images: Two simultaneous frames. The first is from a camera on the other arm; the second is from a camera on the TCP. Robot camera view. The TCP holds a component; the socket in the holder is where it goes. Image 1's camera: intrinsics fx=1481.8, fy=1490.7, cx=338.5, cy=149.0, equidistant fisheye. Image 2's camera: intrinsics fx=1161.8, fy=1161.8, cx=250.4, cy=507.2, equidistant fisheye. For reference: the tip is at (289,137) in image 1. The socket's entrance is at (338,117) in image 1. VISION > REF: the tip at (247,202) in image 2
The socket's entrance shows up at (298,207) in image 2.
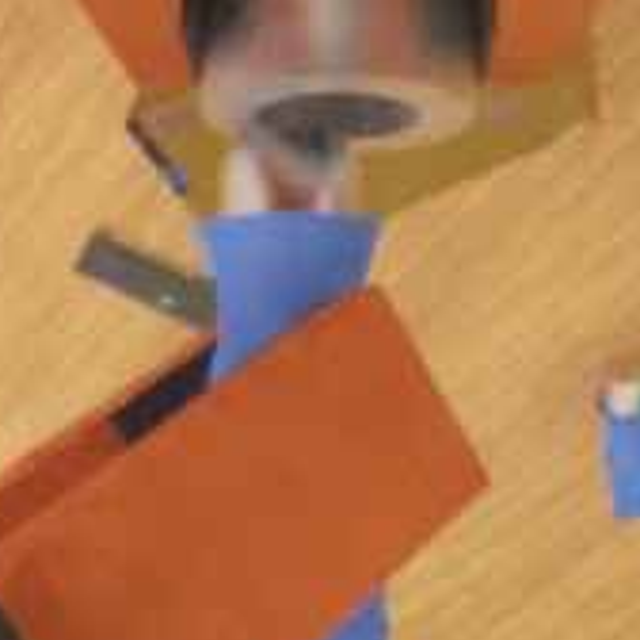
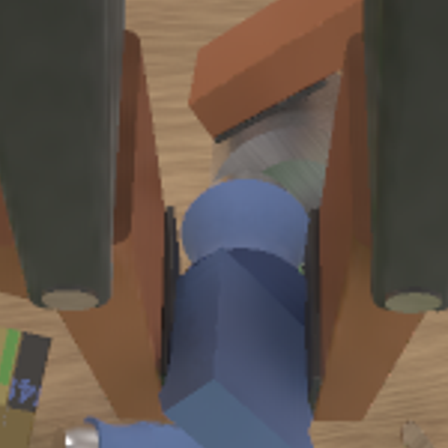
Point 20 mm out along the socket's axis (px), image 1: (337,338)
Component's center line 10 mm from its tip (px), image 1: (290,243)
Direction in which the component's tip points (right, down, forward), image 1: [-0.02, -0.97, 0.22]
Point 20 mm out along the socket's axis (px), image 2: (304,284)
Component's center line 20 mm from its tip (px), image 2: (243,284)
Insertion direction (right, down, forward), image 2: [0.00, -0.69, 0.73]
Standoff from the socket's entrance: 0.4 mm
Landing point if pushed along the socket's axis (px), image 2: (247,201)
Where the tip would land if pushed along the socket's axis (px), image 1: (289,133)
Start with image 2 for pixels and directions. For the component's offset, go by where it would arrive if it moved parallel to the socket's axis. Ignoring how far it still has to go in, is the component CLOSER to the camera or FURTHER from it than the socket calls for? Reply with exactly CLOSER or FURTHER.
CLOSER
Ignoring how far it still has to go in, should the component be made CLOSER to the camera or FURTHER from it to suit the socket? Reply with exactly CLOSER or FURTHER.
FURTHER
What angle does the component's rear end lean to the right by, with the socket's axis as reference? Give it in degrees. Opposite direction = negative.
-1.5
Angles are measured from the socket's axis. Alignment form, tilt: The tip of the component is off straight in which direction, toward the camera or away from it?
The tip is off straight by 2.2° toward the camera.
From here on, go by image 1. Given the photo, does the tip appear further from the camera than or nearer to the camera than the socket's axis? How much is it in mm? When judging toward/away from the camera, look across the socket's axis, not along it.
Further, 5.4 mm
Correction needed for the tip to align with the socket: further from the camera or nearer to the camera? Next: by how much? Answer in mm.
Nearer, 5.4 mm
